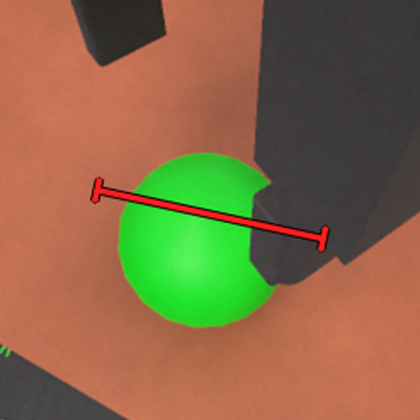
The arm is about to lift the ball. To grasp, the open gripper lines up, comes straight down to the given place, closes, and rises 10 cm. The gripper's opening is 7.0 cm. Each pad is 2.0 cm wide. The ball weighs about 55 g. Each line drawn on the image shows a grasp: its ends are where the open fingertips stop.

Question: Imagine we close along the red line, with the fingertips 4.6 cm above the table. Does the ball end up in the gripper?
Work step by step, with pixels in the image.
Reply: Open fingertips: (97, 190) and (323, 238)
Way in: clear.
The fingers overlap it by 1.0 cm from their tips.
They meet a corner or a slope.
That's too steep for friction to hold.
Answer: No.
